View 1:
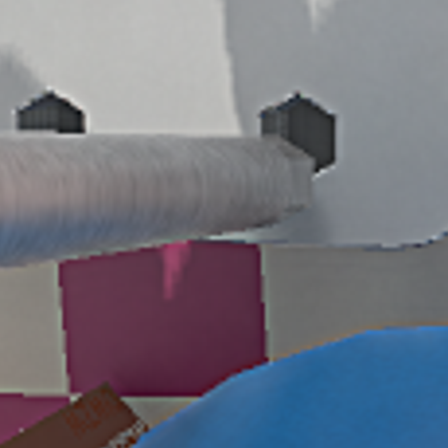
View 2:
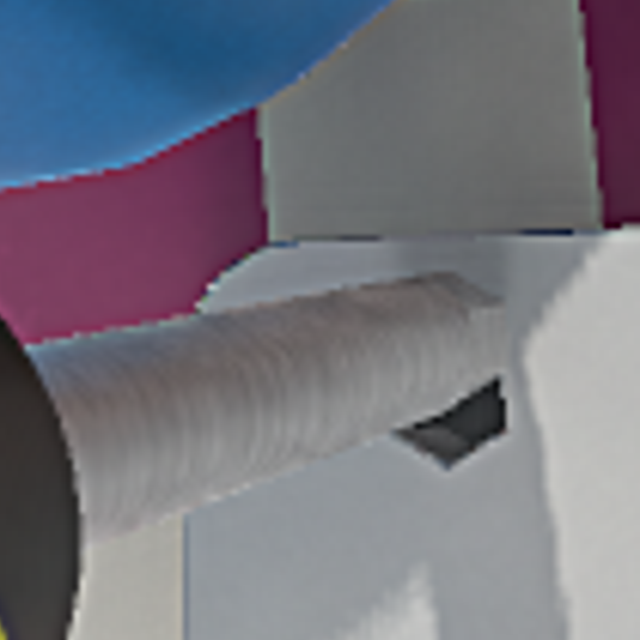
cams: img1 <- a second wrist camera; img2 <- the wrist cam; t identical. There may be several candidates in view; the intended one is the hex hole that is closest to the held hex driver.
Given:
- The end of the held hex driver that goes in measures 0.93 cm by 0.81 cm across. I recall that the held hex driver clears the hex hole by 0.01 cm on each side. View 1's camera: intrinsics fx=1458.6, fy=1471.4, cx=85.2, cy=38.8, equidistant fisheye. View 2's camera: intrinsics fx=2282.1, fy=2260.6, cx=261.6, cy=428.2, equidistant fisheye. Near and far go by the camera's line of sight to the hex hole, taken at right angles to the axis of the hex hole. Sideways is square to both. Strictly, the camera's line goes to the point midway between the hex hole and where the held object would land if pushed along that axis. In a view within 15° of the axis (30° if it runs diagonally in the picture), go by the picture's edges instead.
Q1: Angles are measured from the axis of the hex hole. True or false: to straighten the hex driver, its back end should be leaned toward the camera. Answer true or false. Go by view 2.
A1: false
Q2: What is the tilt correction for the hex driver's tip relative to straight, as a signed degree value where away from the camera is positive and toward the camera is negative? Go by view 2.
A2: -2°
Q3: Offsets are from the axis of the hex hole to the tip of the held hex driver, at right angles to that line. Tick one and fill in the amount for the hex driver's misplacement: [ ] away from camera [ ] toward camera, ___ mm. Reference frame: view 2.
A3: Toward camera, 1.3 mm
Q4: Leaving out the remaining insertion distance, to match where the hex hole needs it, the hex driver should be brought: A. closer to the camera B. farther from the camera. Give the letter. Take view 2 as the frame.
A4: B
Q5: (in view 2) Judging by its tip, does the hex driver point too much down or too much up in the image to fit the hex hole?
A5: up
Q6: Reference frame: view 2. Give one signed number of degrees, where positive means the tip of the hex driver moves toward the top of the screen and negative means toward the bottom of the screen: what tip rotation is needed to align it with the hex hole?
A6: -5
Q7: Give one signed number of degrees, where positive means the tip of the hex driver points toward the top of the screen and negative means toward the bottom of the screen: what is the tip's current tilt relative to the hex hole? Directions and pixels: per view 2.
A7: 5
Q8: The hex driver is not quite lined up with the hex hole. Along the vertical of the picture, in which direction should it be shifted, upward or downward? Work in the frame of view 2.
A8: Downward
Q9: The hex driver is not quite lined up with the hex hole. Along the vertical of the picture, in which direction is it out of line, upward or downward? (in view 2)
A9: Upward
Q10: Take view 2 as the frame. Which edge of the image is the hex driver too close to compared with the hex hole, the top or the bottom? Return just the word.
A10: top
